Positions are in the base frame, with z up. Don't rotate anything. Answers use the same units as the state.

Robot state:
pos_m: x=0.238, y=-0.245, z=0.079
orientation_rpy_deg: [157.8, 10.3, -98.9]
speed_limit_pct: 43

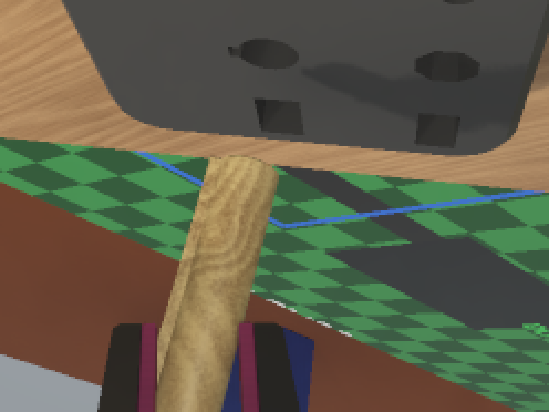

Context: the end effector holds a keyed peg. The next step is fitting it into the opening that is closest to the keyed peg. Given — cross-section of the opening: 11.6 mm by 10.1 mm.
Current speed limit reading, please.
43%
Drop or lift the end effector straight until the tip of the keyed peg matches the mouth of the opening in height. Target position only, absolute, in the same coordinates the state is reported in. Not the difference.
x=0.238, y=-0.245, z=0.059
